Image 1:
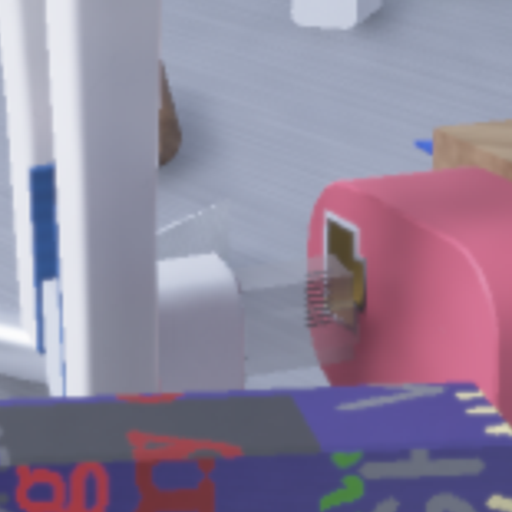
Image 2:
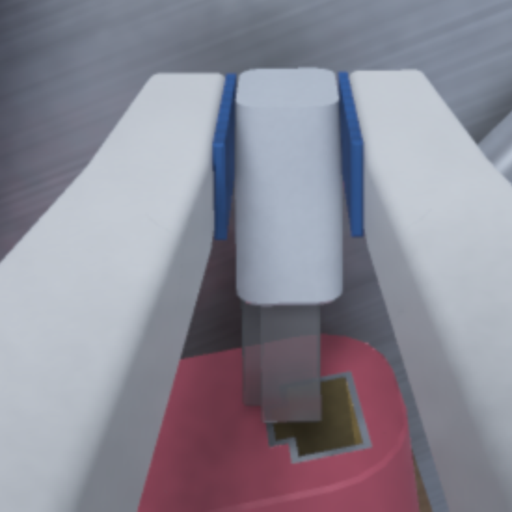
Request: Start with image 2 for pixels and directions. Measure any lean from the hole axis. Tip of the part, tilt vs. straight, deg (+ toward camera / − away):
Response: 4.4°

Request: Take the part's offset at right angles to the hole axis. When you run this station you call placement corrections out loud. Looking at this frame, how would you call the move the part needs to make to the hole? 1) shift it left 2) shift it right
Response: 2

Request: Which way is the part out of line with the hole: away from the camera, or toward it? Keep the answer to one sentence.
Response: It is out of line away from the camera.

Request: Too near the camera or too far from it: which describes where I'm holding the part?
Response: Too far from it.

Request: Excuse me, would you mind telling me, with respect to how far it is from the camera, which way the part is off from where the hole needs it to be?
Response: Too far from the camera

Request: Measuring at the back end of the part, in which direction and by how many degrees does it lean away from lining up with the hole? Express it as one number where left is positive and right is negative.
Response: -7.5°

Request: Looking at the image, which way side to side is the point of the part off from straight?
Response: Left

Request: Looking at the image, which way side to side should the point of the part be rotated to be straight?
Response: Right

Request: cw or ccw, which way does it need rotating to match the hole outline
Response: ccw

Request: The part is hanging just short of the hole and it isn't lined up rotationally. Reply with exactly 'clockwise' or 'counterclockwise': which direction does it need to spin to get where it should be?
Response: counterclockwise

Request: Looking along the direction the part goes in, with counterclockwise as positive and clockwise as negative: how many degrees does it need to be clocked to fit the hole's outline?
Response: 5.8°
